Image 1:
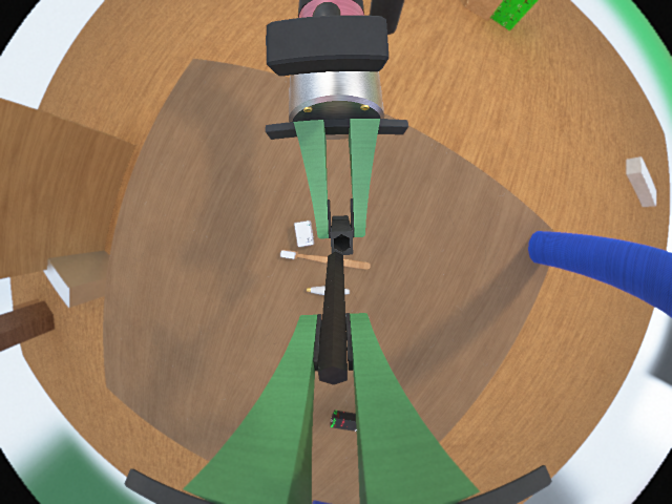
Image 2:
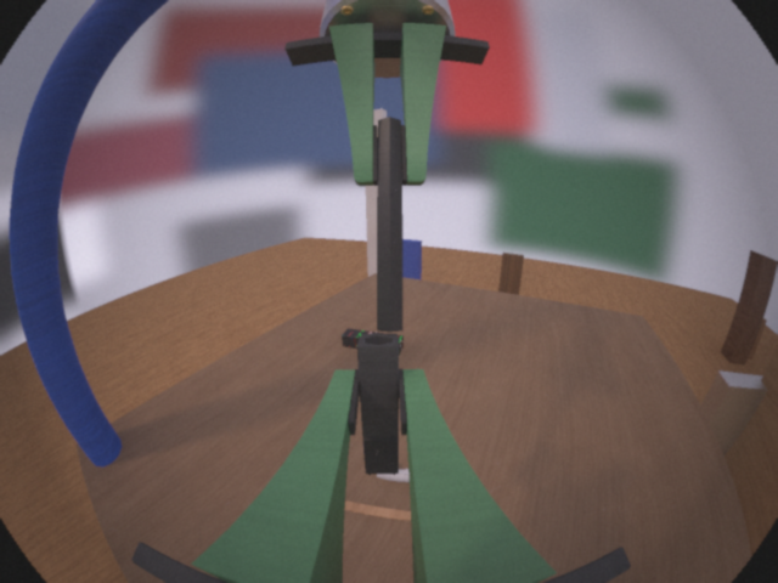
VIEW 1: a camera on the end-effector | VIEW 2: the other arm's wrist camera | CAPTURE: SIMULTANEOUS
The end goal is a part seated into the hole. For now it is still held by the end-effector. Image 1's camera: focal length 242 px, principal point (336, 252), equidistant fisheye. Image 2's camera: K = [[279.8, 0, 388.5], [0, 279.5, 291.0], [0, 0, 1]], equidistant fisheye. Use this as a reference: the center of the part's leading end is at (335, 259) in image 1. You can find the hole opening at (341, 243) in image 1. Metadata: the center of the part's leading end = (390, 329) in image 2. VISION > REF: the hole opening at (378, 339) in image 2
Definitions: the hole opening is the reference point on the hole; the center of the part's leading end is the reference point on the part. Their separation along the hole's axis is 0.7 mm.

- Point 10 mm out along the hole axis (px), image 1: (342, 248)
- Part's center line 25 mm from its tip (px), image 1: (335, 281)
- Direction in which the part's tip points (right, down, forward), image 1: [0.01, -0.42, 0.91]
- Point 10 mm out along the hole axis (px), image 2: (377, 310)
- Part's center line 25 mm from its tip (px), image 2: (389, 261)
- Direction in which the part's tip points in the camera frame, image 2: [0.00, 1.00, 0.02]
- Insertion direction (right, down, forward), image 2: [0.01, 0.99, 0.13]
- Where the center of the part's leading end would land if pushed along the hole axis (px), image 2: (390, 331)
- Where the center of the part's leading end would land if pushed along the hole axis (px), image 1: (335, 259)
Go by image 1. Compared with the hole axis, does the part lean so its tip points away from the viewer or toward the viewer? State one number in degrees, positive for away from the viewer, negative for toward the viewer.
-6
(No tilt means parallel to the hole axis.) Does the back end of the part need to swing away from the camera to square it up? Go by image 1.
No
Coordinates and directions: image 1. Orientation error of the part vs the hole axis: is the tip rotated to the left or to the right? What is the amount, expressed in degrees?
Right, 1°
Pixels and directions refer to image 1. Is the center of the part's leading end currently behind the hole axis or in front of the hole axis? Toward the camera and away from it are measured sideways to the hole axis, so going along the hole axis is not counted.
Behind
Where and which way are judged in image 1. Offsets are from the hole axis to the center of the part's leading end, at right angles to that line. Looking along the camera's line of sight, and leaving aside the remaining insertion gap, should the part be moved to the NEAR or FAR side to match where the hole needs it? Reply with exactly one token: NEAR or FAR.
NEAR
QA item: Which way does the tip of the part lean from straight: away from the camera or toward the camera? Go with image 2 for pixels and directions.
The tip leans 6° toward the camera.
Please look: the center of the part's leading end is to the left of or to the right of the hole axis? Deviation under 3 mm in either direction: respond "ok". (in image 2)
Right
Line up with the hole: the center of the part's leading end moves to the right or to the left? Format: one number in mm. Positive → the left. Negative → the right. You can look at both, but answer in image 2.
4.1
